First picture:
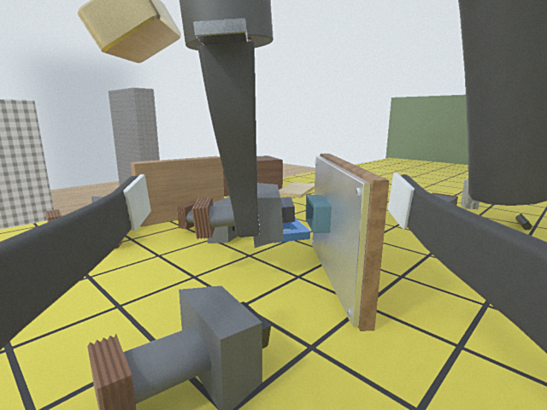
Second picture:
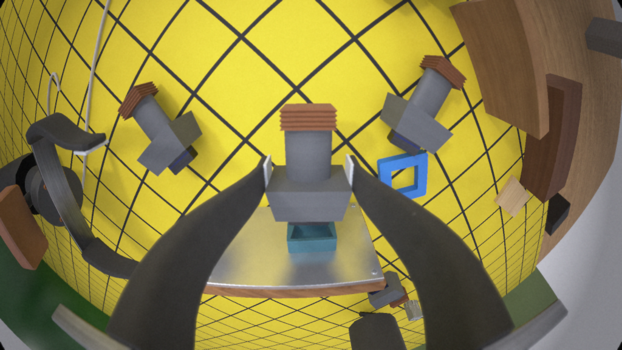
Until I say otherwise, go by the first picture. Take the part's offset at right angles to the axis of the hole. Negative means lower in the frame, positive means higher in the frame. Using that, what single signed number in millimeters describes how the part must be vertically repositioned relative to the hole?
-3 mm
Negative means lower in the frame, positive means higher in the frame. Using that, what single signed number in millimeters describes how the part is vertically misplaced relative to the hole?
+3 mm
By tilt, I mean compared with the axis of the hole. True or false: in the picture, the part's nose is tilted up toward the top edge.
True
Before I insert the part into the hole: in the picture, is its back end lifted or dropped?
Dropped
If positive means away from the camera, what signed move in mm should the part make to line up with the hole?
+2 mm
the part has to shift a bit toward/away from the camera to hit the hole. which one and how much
away, 2 mm
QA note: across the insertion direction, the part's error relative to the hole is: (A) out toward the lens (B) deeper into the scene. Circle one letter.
A
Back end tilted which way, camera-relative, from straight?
Away from the camera.
